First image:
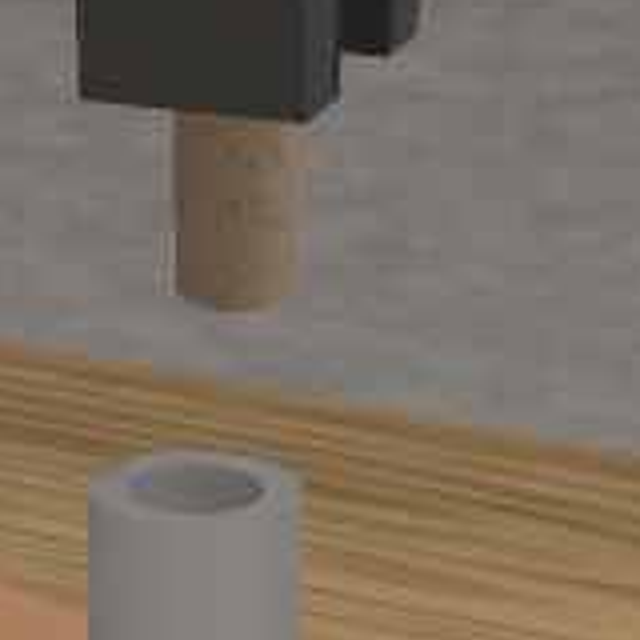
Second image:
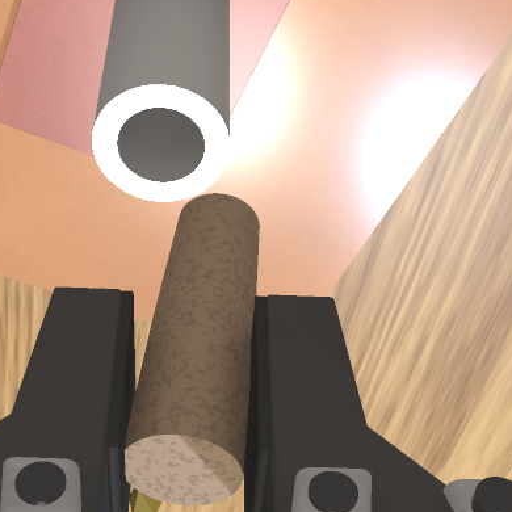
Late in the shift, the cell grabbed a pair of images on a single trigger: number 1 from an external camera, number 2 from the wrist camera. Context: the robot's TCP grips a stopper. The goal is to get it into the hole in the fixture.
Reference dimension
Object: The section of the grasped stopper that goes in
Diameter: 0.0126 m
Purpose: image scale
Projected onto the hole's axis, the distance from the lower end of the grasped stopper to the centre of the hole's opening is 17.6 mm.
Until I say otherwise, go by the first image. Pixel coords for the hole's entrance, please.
(195, 488)

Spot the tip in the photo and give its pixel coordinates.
(233, 287)

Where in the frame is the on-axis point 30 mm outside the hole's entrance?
(201, 188)

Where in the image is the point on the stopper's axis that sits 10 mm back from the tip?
(237, 191)

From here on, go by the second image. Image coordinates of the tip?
(219, 225)

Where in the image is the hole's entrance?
(161, 146)

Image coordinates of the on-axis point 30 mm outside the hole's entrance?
(149, 282)

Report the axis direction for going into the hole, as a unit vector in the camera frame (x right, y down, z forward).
[0.01, -0.72, 0.69]

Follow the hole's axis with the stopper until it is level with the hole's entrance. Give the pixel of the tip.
(219, 150)

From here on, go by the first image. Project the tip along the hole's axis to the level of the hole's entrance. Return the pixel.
(229, 459)

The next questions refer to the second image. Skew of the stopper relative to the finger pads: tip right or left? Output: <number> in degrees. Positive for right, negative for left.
5

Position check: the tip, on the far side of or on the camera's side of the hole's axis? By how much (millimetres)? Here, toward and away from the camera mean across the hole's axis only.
0 mm

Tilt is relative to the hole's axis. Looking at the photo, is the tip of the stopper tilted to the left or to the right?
To the right.

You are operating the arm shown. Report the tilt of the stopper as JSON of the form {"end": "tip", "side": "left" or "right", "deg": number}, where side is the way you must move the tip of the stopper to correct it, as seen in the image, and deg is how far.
{"end": "tip", "side": "left", "deg": 5}

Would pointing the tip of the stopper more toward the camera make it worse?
Yes

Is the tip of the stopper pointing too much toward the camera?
Yes

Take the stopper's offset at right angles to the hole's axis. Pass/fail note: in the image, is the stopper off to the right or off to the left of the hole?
Off to the right

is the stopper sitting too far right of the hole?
yes
